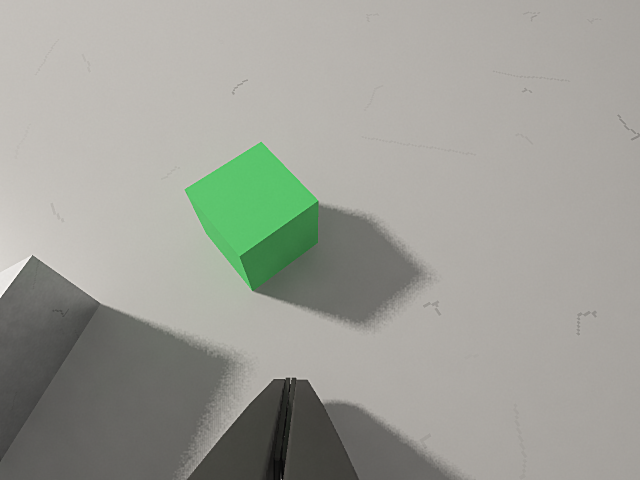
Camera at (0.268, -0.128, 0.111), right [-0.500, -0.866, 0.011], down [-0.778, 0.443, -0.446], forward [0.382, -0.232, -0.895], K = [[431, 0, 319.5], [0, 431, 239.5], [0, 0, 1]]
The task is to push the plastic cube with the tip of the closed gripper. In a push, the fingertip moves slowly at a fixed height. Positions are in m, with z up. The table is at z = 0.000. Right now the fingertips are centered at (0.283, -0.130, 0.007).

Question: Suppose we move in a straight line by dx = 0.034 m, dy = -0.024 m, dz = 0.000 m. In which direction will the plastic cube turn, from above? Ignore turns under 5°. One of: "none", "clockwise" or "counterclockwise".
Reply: counterclockwise

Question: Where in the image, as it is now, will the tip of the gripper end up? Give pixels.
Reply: (310, 230)

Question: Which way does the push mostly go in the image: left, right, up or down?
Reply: up
